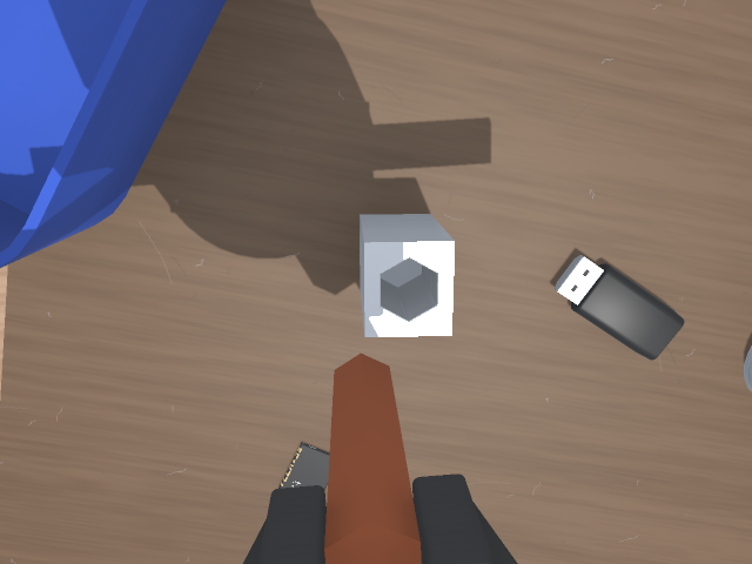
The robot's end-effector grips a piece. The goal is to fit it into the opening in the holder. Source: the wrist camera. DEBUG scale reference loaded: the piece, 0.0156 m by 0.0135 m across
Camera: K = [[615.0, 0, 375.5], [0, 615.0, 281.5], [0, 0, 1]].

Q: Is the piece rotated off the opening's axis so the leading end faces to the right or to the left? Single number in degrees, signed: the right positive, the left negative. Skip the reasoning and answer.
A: 0
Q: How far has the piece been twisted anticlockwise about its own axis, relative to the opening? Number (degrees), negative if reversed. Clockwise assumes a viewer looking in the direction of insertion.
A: 3
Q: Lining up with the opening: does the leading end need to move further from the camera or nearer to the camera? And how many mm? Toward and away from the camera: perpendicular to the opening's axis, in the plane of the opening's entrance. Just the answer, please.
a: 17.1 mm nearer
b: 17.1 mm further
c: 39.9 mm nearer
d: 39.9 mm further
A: a
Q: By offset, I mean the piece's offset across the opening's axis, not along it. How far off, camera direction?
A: 17.1 mm too far from the camera.
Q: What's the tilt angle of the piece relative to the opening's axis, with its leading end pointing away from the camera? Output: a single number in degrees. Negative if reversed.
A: 1
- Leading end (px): (362, 382)
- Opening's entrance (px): (409, 290)
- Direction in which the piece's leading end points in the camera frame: [-0.04, -0.24, 0.97]
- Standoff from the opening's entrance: 12.7 mm
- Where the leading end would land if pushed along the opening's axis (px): (361, 362)
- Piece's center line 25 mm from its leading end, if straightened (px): (366, 434)
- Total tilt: 1°
